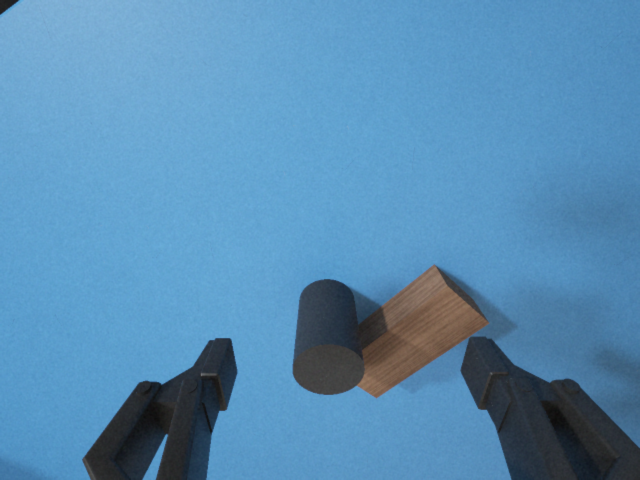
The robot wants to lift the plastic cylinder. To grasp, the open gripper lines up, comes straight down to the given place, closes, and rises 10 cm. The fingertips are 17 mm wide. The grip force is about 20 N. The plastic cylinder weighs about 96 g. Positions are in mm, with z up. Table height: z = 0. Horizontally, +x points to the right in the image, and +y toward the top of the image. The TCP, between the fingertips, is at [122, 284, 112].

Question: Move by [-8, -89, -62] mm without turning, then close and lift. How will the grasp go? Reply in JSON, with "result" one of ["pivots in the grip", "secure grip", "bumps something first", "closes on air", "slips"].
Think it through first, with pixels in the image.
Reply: Open fingertips: [261, 377] and [391, 376]
Their height above the table: 50 mm
Way in: clear.
The fingers overlap it by 17 mm from their tips.
They meet a corner or a slope.
That's too steep for friction to hold.
Answer: {"result": "slips"}

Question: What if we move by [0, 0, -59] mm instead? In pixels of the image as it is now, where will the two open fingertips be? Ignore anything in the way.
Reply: [260, 273] and [422, 272]

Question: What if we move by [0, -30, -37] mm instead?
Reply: [258, 341] and [425, 340]
